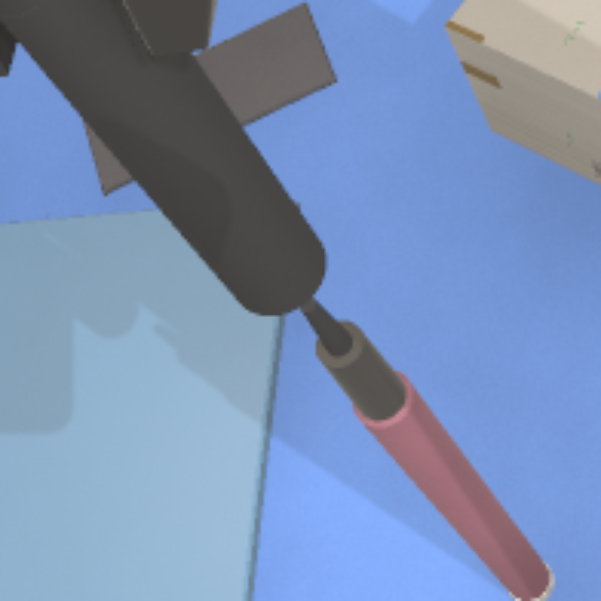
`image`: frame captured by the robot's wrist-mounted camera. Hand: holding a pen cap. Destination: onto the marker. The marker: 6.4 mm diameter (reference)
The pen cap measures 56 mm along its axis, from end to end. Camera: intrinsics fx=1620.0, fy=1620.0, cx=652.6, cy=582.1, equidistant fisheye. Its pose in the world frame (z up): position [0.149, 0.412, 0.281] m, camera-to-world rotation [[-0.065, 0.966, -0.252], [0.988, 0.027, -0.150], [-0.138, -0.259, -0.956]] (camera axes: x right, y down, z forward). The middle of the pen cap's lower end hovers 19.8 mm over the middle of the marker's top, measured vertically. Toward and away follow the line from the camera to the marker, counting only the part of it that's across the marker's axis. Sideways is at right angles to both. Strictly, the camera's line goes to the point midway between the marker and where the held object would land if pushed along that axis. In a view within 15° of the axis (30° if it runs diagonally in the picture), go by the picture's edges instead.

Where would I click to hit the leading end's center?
[279, 271]
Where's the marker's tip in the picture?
[307, 304]
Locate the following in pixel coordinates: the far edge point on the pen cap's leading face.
[253, 238]
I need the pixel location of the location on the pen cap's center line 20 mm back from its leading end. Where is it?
[201, 169]
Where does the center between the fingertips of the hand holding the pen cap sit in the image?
[87, 19]
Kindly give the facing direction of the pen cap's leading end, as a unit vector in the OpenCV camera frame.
[0.12, 0.25, 0.96]
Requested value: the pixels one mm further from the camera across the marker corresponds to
8.0
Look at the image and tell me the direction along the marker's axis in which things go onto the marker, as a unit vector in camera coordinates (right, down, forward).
[0.14, 0.26, 0.96]
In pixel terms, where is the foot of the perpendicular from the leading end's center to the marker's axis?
[240, 218]
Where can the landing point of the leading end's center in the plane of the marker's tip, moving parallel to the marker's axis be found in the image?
[345, 353]
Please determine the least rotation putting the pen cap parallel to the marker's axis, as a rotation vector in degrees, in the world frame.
[1, -1, 0]
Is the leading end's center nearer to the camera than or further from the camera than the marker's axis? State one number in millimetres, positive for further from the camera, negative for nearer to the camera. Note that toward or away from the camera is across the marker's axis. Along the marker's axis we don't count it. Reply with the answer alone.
-7.6
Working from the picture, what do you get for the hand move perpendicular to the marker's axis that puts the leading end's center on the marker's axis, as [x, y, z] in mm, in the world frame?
[-5.7, -5.0, 0.0]
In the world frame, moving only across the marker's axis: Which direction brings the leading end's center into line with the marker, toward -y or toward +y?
-y
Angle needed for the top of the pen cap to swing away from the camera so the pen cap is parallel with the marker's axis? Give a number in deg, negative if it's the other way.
1
